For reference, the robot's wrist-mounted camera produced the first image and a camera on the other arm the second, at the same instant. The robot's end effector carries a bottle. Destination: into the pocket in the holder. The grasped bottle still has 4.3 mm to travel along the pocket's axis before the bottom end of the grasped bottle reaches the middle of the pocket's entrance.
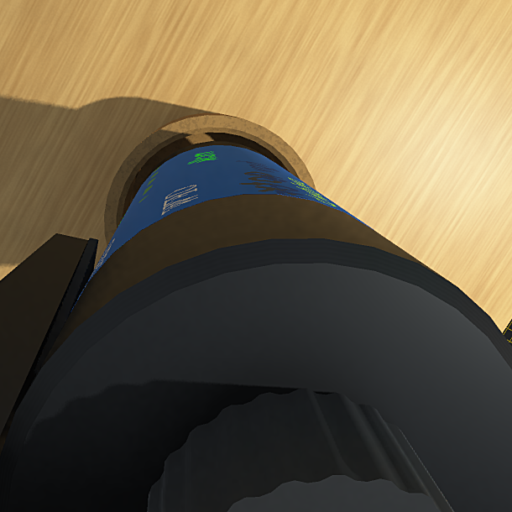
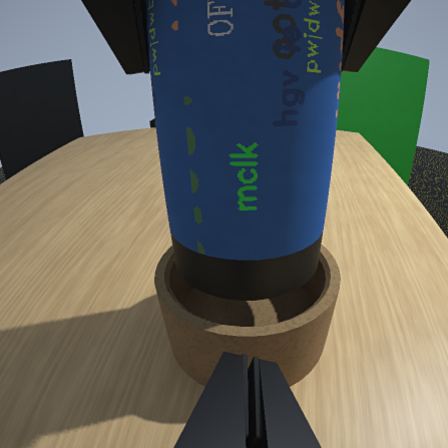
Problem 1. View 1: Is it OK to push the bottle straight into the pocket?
Yes. It's lined up and straight, so guide it straight in.
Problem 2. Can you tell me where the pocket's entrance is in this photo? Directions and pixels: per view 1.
(215, 224)
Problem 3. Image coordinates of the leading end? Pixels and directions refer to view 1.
(216, 223)
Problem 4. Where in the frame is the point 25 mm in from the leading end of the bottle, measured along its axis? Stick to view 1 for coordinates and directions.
(221, 242)
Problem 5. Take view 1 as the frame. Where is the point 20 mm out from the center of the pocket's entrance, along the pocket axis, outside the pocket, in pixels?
(218, 238)
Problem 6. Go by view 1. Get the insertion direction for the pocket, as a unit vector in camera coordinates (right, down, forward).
[-0.12, -0.18, 0.98]
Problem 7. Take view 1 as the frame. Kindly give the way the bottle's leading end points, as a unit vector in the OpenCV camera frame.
[-0.12, -0.18, 0.98]
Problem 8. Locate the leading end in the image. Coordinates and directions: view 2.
(246, 255)
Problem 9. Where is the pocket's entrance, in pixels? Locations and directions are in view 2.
(247, 265)
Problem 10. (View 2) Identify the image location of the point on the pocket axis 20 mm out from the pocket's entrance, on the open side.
(247, 226)
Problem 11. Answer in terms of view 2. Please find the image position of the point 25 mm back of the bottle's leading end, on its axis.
(246, 205)
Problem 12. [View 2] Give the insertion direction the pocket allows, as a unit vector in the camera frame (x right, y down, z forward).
[0.01, 0.74, 0.68]
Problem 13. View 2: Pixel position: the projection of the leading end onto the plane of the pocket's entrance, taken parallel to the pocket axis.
(246, 263)
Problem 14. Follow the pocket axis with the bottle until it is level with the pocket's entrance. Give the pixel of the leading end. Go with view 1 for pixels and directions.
(215, 221)
